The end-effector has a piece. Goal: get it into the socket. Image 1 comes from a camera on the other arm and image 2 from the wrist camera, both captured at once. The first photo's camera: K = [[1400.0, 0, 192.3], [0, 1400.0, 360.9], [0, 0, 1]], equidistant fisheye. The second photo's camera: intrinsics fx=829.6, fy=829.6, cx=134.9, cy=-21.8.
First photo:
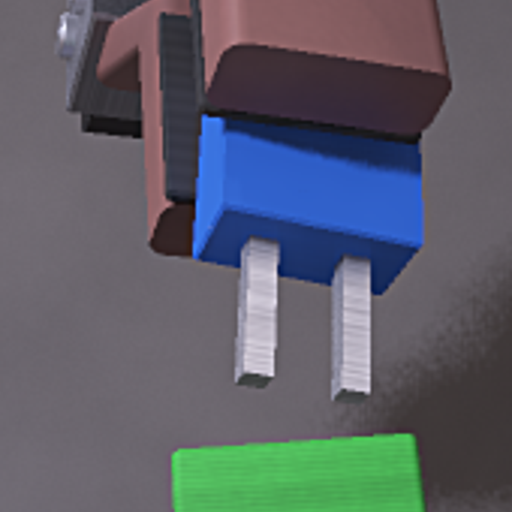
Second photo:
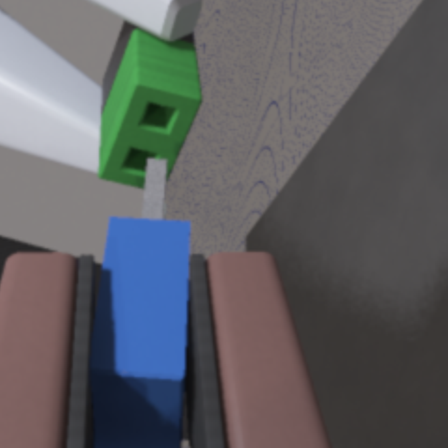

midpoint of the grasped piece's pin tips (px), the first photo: (303,388)
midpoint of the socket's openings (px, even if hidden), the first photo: (294,468)
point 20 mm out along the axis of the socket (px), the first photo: (273,248)
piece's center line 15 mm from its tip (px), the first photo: (307,225)
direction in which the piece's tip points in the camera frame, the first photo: [-0.06, 0.89, -0.45]
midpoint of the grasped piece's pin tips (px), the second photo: (157,188)
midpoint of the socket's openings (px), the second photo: (149,140)
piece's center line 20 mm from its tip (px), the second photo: (145,326)
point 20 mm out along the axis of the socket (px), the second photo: (153,252)
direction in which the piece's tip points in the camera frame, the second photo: [0.09, -0.54, 0.84]
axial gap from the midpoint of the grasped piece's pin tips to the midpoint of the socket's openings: 7.5 mm
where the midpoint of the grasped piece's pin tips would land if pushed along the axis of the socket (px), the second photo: (155,150)
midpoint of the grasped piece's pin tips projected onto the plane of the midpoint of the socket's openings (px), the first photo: (311,475)
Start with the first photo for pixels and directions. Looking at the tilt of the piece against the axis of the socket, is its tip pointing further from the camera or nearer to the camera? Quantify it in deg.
further, 3°
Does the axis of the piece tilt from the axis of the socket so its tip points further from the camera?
yes
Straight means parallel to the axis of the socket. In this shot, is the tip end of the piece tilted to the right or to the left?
It's tilted to the left.
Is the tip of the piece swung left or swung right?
It's swung left.
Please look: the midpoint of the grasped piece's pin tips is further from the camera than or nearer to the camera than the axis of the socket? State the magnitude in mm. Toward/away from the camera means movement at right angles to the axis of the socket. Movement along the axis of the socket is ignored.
further, 1.4 mm
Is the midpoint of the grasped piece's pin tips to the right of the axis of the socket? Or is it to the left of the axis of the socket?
right
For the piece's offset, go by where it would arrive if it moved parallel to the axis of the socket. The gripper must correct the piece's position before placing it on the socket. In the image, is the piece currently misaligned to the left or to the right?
To the right
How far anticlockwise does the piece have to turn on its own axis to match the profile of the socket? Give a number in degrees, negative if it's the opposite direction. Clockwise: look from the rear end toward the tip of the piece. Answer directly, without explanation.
-18
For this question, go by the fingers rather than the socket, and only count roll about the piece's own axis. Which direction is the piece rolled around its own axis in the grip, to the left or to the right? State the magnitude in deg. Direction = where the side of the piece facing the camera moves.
right, 1°
